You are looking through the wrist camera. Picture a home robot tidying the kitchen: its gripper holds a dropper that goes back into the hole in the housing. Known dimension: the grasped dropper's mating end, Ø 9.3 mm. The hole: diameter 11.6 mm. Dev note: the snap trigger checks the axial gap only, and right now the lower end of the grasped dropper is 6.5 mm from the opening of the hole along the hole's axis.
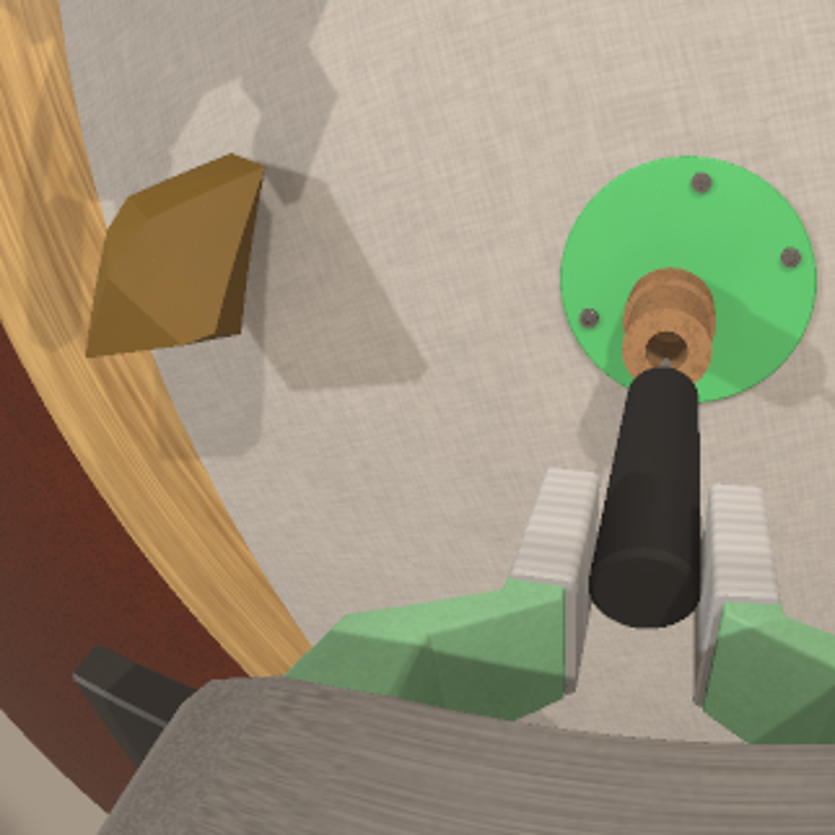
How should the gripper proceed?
It's lined up and straight, so guide it straight in.

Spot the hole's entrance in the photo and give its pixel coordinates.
(666, 351)

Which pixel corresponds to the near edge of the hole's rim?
(668, 331)

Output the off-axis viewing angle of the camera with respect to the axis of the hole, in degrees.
22

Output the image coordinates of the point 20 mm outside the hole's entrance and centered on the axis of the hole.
(663, 382)

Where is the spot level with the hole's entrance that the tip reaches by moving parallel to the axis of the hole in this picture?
(667, 352)
